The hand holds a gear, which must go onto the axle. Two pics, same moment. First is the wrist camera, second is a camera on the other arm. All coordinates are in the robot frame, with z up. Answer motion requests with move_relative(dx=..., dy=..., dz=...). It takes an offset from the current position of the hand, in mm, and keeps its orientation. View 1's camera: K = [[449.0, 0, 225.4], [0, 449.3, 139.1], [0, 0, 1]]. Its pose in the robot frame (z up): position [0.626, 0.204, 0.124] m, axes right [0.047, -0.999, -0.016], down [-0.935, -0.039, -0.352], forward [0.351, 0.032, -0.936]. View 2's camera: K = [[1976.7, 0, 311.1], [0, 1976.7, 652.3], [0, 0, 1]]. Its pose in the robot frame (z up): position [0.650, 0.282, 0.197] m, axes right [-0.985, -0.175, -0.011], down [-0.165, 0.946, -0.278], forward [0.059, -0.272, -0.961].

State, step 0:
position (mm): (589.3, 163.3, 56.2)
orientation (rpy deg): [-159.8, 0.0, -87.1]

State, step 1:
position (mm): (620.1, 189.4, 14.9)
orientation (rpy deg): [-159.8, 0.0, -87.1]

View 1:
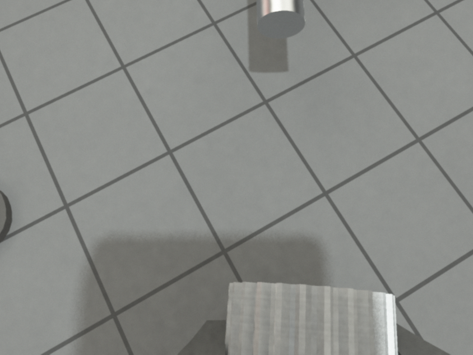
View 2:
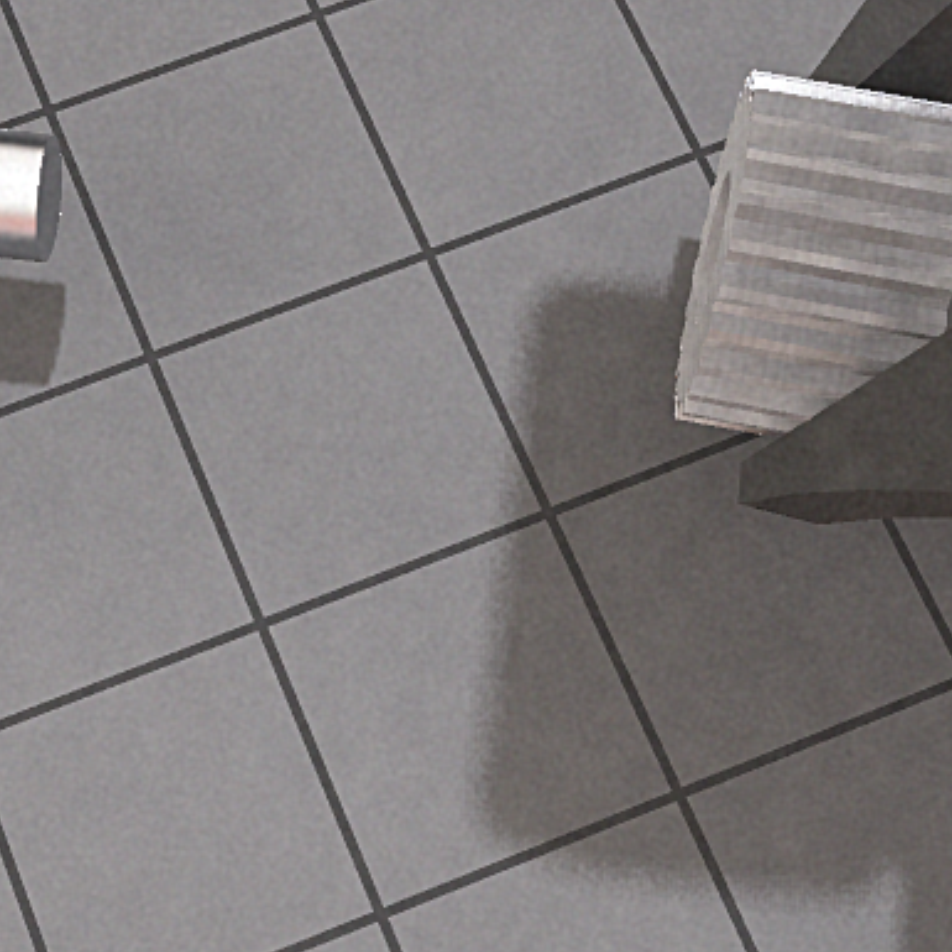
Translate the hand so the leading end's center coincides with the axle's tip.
move_relative(dx=62.5, dy=6.0, dz=1.0)
